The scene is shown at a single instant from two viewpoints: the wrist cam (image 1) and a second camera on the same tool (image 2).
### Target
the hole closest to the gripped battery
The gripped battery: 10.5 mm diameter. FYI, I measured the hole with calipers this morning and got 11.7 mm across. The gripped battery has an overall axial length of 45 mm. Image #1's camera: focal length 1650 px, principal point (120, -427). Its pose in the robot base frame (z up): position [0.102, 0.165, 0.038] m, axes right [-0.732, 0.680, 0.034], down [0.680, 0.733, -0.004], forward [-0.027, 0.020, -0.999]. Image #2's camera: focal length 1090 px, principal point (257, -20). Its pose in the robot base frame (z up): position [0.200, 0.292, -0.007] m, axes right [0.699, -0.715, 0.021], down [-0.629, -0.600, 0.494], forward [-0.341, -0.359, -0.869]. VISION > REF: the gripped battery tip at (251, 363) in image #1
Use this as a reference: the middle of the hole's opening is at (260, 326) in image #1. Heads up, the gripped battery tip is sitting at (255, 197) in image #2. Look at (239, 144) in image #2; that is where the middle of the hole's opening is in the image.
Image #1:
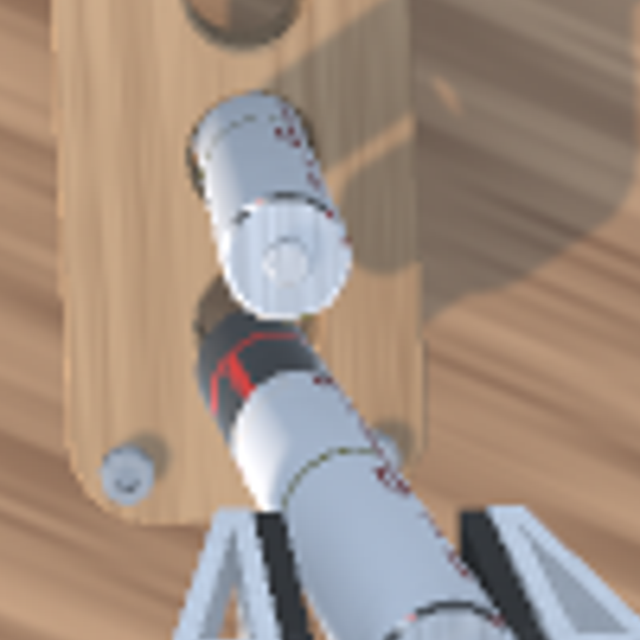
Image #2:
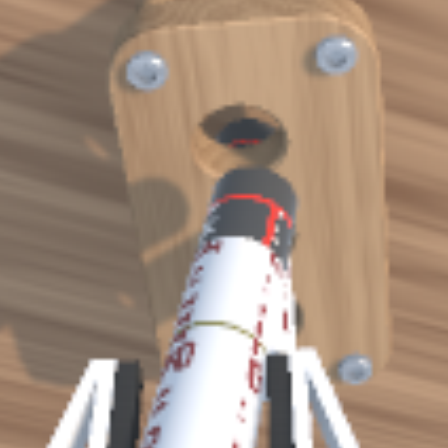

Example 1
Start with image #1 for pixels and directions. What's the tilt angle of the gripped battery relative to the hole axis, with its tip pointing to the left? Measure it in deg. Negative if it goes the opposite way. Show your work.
Tip at (251, 363)
30 mm back along its center line: (369, 558)
If it were straight, that would be at (299, 562)
The difference has a component of 69.6 px to the right
At about 13.97 px/mm, that's 69.6 / 13.97 = 5.0 mm
Its back end leans asin(5.0 / 30) = 10° that way, so its tip points to the left
Answer: +10
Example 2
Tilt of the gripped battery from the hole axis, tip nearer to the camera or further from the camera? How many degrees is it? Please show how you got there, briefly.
Tip at (251, 363)
30 mm back along its center line: (369, 558)
If it were straight, that would be at (299, 562)
The difference has a component of 18.2 px further from the camera
At about 13.93 px/mm, that's 18.2 / 13.93 = 1.3 mm
Its back end leans asin(1.3 / 30) = 2° that way, so its tip points nearer to the camera
Answer: Nearer, 2°
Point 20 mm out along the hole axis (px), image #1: (288, 434)
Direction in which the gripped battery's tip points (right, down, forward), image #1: [-0.20, 0.00, 0.98]
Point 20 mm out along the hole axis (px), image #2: (240, 253)
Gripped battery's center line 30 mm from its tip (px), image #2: (209, 397)
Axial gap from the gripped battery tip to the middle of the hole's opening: 9.4 mm
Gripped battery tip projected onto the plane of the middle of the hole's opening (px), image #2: (254, 149)
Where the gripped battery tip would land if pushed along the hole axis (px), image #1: (240, 316)
